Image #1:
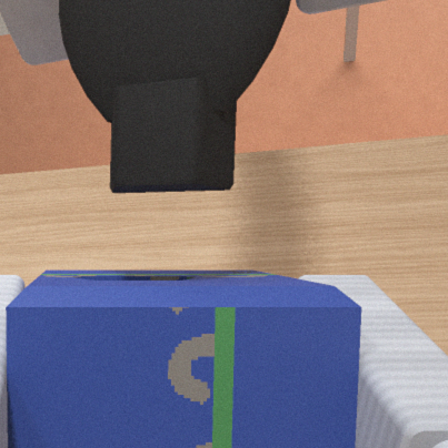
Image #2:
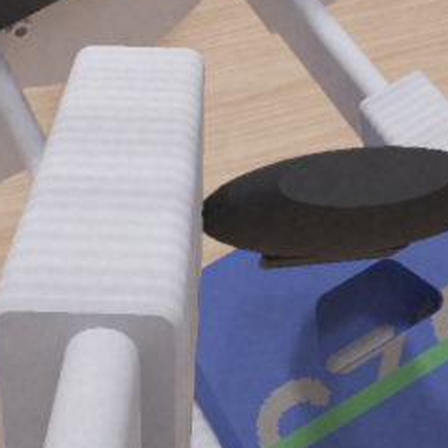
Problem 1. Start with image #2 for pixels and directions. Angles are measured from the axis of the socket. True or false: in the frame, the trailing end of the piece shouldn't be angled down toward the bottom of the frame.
True

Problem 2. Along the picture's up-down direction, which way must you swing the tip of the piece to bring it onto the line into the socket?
Downward

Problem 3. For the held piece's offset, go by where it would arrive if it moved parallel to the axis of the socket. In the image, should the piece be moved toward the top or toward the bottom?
Bottom

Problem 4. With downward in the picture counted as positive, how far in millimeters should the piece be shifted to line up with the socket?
+7.2 mm

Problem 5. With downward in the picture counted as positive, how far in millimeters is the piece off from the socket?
-7.2 mm

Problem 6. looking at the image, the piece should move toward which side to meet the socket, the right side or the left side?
the right side

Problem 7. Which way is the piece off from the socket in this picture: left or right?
left

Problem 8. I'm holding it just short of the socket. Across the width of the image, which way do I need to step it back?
To the right.

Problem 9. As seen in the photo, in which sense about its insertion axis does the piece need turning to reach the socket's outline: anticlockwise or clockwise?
anticlockwise
